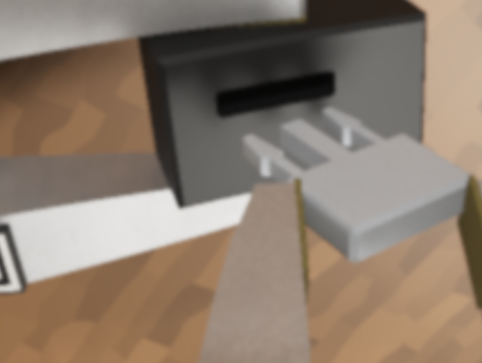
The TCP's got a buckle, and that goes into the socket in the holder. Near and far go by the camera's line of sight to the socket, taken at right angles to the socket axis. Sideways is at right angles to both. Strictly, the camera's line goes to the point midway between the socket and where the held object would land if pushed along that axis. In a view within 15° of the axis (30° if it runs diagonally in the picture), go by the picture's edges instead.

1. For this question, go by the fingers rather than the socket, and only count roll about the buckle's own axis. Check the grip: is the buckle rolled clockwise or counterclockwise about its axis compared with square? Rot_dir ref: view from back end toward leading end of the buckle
counterclockwise
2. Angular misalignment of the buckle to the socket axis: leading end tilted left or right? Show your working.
Leading end at (288, 131)
30 mm back along its center line: (395, 203)
If it were straight, that would be at (350, 217)
The difference has a component of 45.0 px right
At about 6.34 px/mm, that's 45.0 / 6.34 = 7.1 mm
Its back end leans asin(7.1 / 30) = 14° that way, so its leading end points left
Answer: left
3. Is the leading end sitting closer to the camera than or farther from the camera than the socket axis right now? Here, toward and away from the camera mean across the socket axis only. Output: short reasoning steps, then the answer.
Leading end at (288, 131), socket at (277, 93)
Gap along the axis ≈ 5.6 mm
Pushed straight in, it lands at (279, 118)
Its miss has a component of 20.9 px farther from the camera
Scale that way ≈ 4.53 px/mm
Offset = 20.9 / 4.53 = 4.6 mm
Answer: farther
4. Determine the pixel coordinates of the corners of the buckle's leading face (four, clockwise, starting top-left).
(242, 137), (331, 106), (332, 125), (243, 157)
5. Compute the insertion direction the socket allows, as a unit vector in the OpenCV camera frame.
[-0.27, -0.57, 0.77]
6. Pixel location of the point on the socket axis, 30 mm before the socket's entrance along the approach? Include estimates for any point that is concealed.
(335, 171)
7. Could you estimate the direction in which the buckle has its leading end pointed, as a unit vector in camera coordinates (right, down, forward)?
[-0.52, -0.49, 0.70]
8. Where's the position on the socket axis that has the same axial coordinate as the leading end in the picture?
(286, 106)
